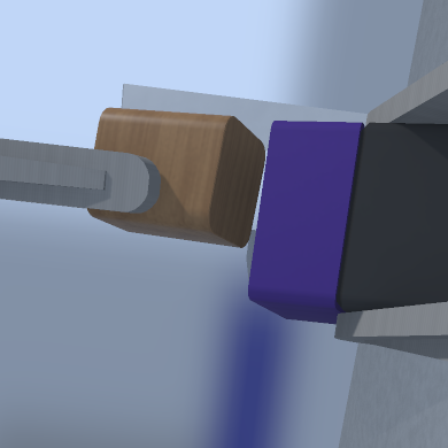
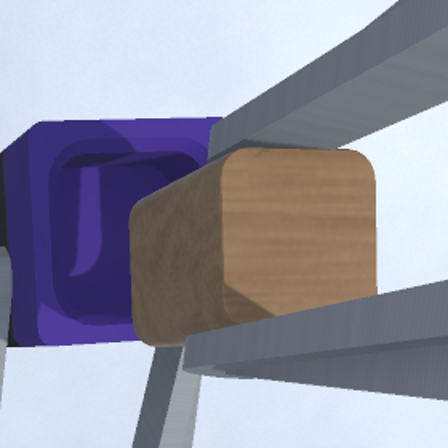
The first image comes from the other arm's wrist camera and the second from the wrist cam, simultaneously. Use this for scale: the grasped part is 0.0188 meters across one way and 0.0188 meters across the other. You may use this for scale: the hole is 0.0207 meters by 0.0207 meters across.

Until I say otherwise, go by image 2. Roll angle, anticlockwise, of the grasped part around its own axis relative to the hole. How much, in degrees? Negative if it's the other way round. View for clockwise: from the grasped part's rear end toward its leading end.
-2
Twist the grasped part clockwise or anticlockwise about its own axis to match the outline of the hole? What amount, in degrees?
anticlockwise, 2°
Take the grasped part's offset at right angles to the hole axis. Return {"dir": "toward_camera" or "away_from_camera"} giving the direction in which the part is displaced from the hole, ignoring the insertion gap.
{"dir": "away_from_camera"}
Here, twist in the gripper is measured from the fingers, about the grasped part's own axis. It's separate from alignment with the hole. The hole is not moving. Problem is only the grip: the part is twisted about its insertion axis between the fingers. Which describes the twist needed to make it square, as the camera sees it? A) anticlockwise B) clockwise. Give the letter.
B
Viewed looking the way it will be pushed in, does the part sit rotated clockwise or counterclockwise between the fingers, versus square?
counterclockwise
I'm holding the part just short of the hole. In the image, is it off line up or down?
down
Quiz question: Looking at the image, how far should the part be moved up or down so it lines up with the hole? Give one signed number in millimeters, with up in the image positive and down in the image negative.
+6.8 mm
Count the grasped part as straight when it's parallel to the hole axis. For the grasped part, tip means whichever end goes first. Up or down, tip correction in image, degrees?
Up 3°
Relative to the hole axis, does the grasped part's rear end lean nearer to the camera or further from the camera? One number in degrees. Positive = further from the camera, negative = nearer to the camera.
5
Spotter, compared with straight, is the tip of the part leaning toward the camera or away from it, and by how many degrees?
Toward the camera, 5°
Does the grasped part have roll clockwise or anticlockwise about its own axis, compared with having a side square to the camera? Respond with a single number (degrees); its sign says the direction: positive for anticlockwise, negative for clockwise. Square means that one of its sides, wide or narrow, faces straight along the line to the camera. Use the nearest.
-15
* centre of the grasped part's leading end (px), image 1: x=239, y=185
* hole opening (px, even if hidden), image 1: x=281, y=229
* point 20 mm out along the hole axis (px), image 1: x=175, y=221
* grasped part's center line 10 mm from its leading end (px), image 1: x=186, y=180
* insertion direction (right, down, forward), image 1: [0.93, 0.15, -0.33]
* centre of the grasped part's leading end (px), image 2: x=198, y=271
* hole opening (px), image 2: x=137, y=231
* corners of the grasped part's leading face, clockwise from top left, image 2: x=127, y=196, x=261, y=197, x=265, y=343, x=132, y=348
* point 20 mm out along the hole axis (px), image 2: x=197, y=212
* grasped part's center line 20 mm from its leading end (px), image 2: x=282, y=244
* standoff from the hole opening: 6.8 mm
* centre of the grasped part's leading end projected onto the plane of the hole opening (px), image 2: x=177, y=275
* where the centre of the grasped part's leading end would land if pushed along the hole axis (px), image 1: x=277, y=187
